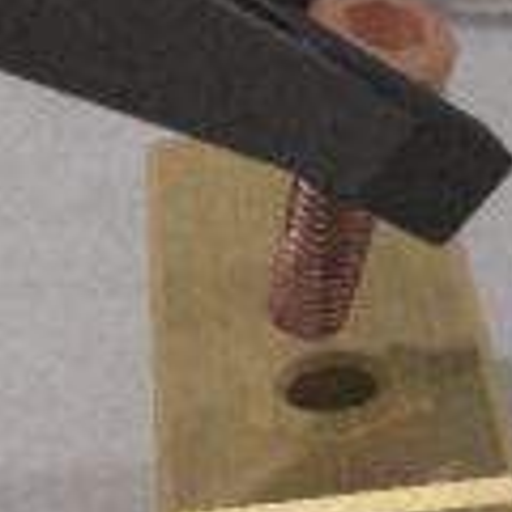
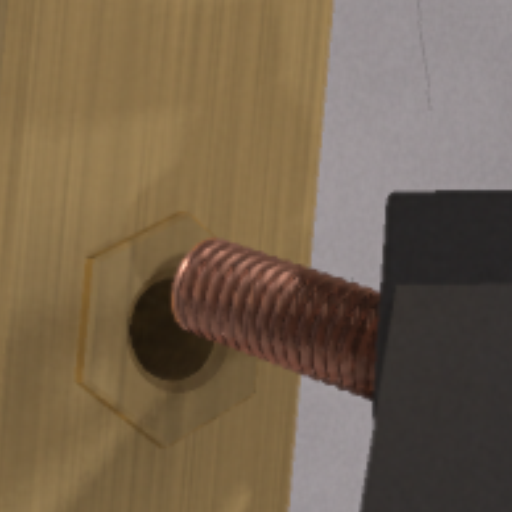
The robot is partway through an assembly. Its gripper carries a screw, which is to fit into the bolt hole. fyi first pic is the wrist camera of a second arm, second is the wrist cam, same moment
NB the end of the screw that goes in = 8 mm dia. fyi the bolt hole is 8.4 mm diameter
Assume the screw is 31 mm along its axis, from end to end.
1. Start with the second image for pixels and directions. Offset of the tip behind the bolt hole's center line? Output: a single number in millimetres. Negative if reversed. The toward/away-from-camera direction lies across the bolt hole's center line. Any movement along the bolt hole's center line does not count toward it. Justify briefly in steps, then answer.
The second image: tip at (203, 284), bolt hole at (180, 329)
The first image: tip at (303, 314), bolt hole at (331, 381)
Let g be the gap along the axis, d the offset away from the second image's camera, and s the offset downward in the second image
s ≈ -3.7 mm
In the second image it looks 1.5 mm out along the axis: 0.57 g + 0.82 d + 0.02 s = 1.5
In the first image it looks 6.2 mm out along the axis: 0.86 g + 0.04 d - 0.52 s = 6.2
Solving: g = 5.0 mm, d = -1.6 mm
Answer: -1.6

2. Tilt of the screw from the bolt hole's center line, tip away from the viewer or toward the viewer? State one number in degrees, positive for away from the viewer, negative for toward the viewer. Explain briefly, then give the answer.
Tip at (203, 284)
10 mm back along its center line: (302, 320)
If it were straight, that would be at (281, 287)
The difference has a component of 28.9 px away from the viewer
At about 10.57 px/mm, that's 28.9 / 10.57 = 2.7 mm
Its back end leans asin(2.7 / 10) = 16° that way, so its tip points toward the viewer
Answer: -16

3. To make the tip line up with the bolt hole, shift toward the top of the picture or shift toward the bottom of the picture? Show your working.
Tip at (203, 284), bolt hole at (180, 329)
Gap along the axis ≈ 5.1 mm
Pushed straight in, it lands at (166, 283)
Its miss has a component of 45.8 px toward the top of the picture
Scale that way ≈ 12.38 px/mm
Offset = 45.8 / 12.38 = 3.7 mm
Answer: down

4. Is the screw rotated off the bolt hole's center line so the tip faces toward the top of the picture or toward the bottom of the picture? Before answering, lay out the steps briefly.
Tip at (203, 284)
10 mm back along its center line: (302, 320)
If it were straight, that would be at (281, 287)
The difference has a component of 31.7 px toward the bottom of the picture
At about 13.36 px/mm, that's 31.7 / 13.36 = 2.4 mm
Its back end leans asin(2.4 / 10) = 14° that way, so its tip points toward the top of the picture
Answer: up
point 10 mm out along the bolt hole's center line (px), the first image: (320, 283)
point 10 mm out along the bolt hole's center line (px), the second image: (254, 334)
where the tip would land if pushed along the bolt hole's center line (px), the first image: (309, 363)

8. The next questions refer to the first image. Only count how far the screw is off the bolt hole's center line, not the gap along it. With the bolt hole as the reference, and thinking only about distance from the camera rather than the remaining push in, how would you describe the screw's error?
Further from the camera than the target

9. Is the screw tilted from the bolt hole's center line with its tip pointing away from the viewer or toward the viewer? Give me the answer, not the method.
away

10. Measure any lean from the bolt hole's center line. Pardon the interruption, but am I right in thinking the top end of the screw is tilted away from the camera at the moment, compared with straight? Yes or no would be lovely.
No
